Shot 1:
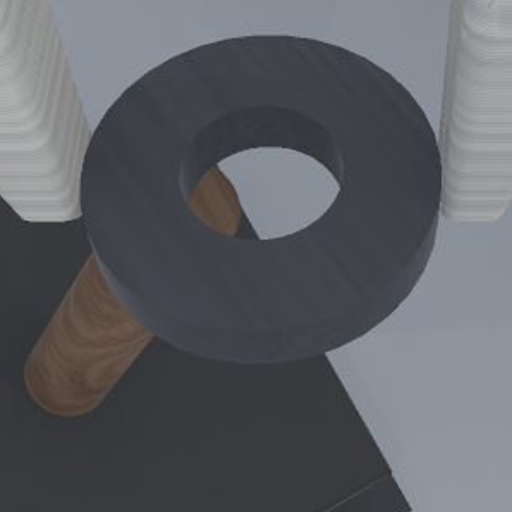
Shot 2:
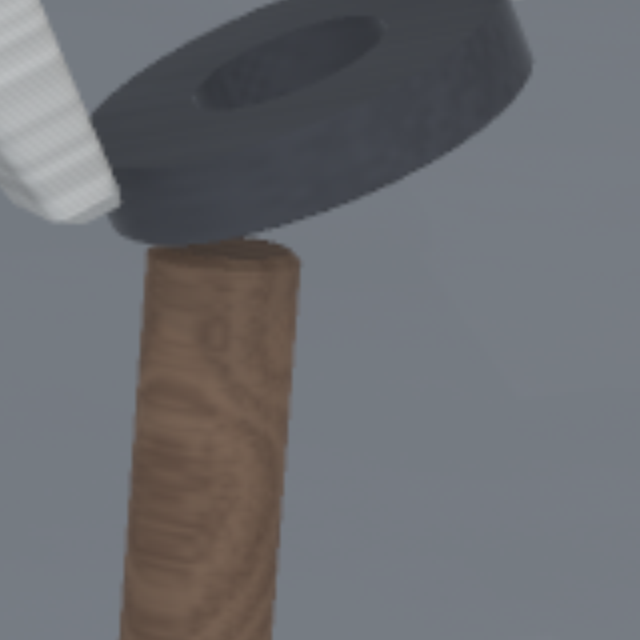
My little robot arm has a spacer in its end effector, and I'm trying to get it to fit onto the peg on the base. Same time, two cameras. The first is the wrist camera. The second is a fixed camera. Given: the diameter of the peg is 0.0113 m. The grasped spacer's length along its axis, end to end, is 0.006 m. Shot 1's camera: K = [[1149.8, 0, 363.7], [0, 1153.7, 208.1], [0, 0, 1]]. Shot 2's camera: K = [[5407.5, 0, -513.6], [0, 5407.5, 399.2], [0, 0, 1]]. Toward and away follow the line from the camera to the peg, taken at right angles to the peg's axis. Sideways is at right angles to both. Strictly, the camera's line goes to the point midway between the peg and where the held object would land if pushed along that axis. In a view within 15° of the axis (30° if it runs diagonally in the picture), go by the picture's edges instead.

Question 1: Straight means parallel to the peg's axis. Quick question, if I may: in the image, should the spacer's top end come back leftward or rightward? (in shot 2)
It should come back 25° rightward.
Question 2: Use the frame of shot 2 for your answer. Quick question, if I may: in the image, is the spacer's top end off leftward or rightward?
It is off 25° leftward.
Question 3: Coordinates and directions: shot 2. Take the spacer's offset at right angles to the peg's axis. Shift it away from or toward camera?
Away
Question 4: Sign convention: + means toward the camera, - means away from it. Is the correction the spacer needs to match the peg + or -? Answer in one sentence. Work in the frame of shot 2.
The correction is -.
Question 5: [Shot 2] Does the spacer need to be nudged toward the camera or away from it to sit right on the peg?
Away from it
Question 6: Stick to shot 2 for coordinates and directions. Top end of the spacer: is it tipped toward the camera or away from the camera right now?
toward
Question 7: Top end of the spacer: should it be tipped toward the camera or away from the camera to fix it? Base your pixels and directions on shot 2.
away
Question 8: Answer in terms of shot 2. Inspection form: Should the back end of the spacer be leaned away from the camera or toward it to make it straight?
The back end should be leaned 10° away from the camera.
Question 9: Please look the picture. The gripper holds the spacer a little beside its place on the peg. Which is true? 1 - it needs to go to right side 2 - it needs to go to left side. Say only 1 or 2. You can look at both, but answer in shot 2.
2
